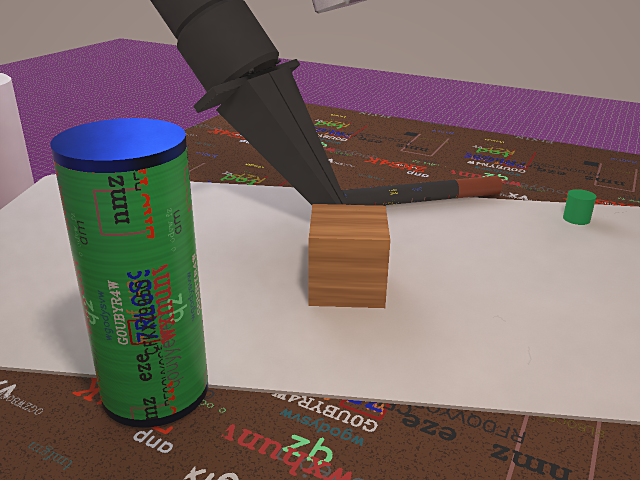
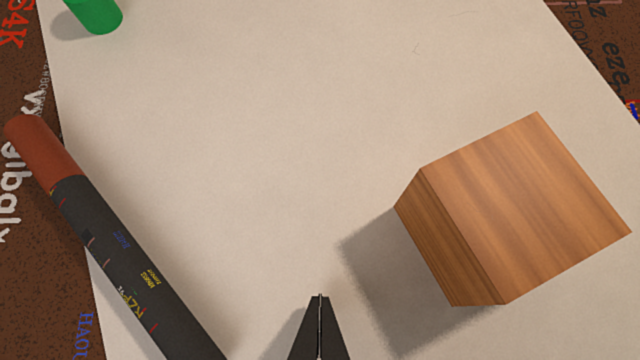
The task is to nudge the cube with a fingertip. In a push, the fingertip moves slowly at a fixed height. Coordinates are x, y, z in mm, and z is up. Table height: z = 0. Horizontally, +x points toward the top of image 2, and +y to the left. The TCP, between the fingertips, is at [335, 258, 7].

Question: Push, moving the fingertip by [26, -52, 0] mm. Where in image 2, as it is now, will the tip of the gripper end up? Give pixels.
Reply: [444, 241]

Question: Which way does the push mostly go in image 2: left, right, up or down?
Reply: right

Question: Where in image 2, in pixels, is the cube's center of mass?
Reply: [490, 217]

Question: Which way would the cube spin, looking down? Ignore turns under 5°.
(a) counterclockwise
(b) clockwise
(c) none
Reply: c

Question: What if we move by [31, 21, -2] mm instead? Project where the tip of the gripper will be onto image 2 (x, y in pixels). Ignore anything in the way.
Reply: [271, 230]

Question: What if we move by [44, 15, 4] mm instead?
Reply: [283, 197]
